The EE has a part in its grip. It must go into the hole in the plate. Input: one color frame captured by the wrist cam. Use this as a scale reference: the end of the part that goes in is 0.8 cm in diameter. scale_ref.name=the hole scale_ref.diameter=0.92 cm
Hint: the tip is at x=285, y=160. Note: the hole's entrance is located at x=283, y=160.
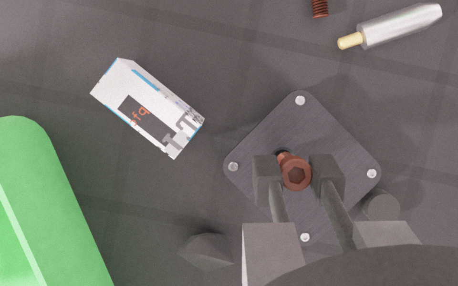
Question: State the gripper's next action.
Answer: Shift the part 0.9 mm down in the image. Then push it straight in.
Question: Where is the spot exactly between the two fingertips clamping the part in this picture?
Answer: x=292, y=168
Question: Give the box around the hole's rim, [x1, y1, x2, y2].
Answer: [273, 150, 293, 169]
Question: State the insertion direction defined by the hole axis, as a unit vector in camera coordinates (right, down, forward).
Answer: [-0.01, -0.13, 0.99]
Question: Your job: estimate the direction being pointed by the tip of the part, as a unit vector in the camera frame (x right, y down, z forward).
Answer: [-0.01, -0.13, 0.99]
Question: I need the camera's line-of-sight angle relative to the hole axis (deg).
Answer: 12.1
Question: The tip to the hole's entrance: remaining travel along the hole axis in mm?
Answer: Unclear from nearly end-on: about 0 to 16 mm. A look from the side would settle it.
